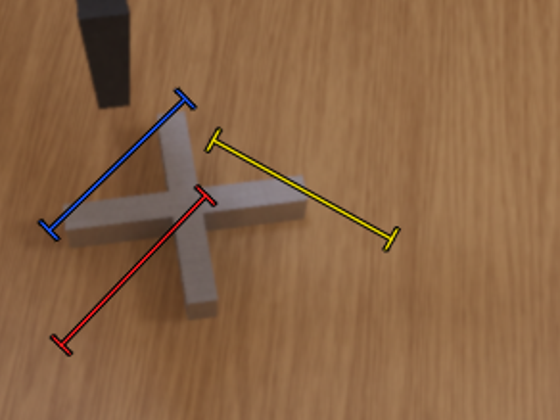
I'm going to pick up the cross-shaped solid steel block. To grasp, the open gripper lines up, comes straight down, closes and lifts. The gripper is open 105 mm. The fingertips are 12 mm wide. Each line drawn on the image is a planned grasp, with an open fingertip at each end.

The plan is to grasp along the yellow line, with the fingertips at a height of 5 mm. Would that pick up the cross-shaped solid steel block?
No
